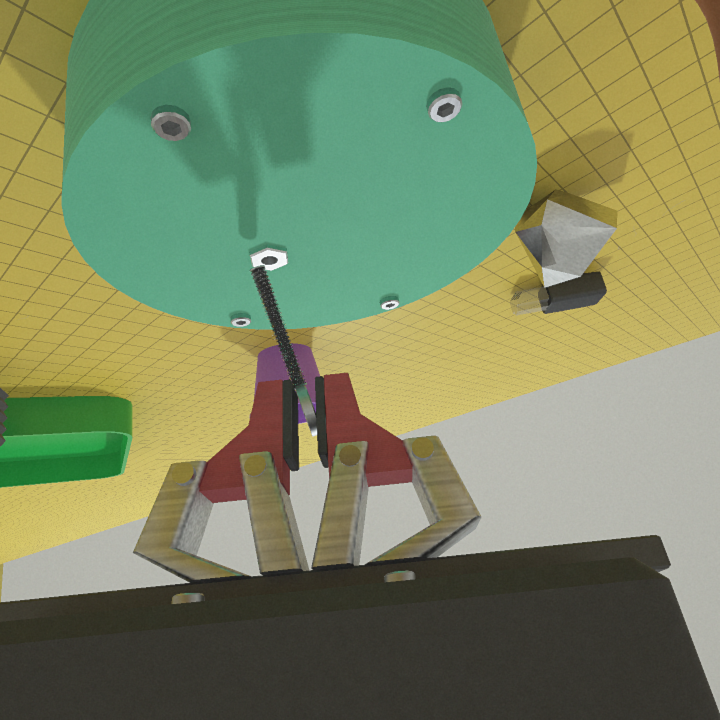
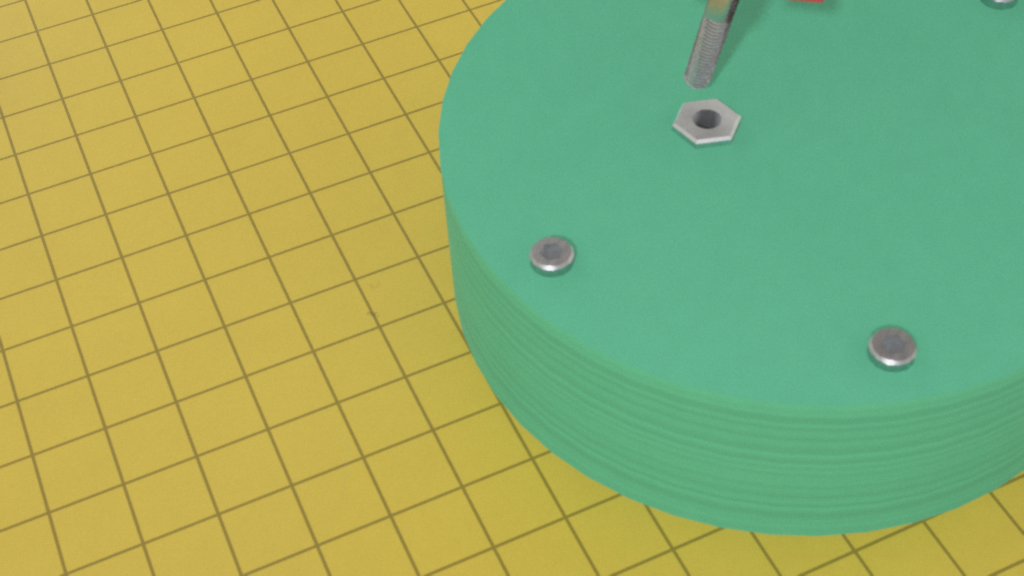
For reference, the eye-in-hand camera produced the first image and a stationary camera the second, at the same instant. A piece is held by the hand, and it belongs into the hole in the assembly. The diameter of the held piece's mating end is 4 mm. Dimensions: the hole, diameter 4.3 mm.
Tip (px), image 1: (257, 267)
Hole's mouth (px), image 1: (269, 260)
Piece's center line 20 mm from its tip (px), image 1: (285, 346)
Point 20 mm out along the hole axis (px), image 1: (278, 334)
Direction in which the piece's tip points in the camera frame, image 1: [-0.33, -0.94, -0.07]
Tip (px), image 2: (697, 77)
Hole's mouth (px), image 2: (706, 119)
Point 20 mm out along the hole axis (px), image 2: (715, 10)
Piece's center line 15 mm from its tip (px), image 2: (712, 32)
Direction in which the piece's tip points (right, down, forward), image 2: [-0.01, 0.28, 0.96]
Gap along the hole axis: 3.9 mm
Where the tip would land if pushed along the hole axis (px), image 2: (695, 97)
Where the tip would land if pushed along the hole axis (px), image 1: (255, 253)

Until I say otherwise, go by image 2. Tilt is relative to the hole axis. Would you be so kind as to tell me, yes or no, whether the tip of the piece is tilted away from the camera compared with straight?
Yes

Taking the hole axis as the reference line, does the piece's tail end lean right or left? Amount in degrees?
7° right

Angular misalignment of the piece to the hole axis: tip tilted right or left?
Left

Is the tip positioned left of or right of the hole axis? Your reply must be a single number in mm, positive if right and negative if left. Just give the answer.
-1.9

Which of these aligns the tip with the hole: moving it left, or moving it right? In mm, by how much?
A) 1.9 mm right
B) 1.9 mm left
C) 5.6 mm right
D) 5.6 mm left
A

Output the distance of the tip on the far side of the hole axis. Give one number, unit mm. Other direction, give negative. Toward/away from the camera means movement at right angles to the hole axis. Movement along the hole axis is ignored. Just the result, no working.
4.5

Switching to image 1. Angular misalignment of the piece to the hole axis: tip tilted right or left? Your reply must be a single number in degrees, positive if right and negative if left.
-13

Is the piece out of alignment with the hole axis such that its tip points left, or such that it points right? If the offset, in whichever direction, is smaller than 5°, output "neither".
Left
